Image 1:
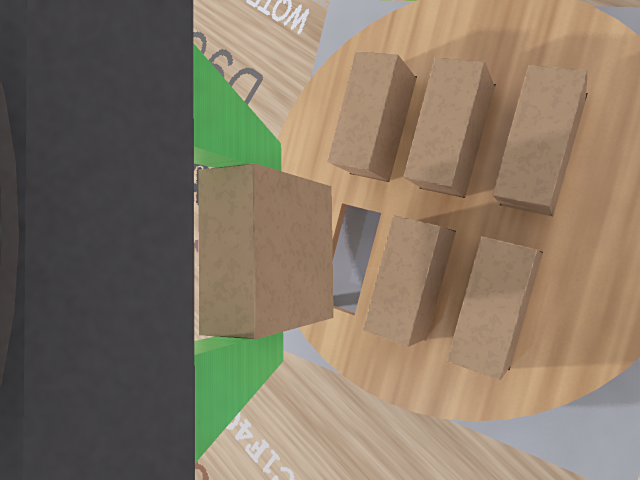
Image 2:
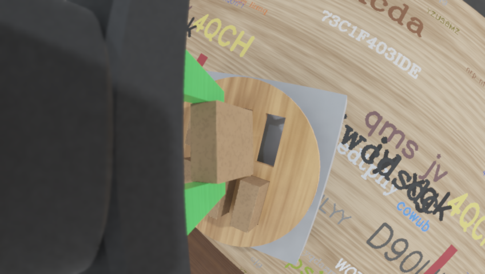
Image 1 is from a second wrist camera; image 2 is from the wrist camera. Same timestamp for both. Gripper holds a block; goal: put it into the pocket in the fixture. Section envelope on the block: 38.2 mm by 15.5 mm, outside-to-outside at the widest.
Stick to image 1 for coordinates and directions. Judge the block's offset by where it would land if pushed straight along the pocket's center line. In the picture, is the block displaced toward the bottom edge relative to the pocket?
No

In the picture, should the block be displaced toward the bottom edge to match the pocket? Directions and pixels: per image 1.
Yes

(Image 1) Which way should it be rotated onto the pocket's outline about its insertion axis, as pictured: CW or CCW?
CW

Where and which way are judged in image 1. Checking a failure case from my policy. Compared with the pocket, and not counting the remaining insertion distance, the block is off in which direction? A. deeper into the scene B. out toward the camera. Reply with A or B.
B

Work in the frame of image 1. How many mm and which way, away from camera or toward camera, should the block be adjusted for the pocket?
4.7 mm away from the camera.
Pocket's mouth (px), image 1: [348, 258]
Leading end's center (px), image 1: [309, 252]
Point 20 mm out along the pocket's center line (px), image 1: [324, 256]
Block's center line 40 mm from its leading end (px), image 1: [227, 251]
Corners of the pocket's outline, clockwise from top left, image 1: [342, 203], [381, 212], [354, 315], [316, 302]
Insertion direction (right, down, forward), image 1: [0.45, 0.06, 0.89]
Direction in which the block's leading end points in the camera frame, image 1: [0.44, 0.03, 0.90]
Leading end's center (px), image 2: [241, 142]
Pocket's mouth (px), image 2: [269, 140]
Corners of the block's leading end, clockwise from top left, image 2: [230, 113], [252, 111], [253, 174], [231, 173]
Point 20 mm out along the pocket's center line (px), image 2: [260, 140]
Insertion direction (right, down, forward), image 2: [0.43, -0.01, 0.90]
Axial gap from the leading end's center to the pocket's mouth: 39.8 mm
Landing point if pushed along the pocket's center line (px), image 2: [263, 141]
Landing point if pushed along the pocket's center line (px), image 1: [359, 256]
